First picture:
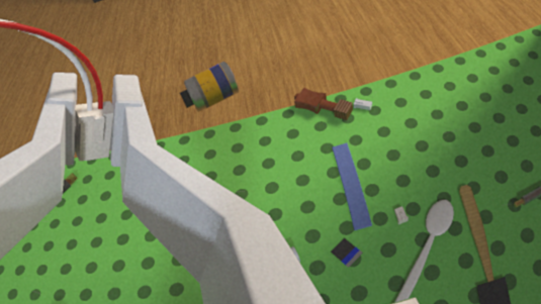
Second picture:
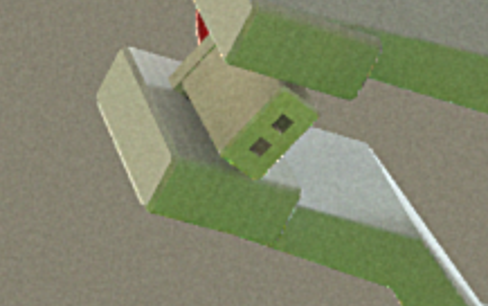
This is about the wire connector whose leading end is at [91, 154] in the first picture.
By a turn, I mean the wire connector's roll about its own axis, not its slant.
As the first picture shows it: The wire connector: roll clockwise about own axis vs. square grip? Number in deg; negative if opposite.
-18.0
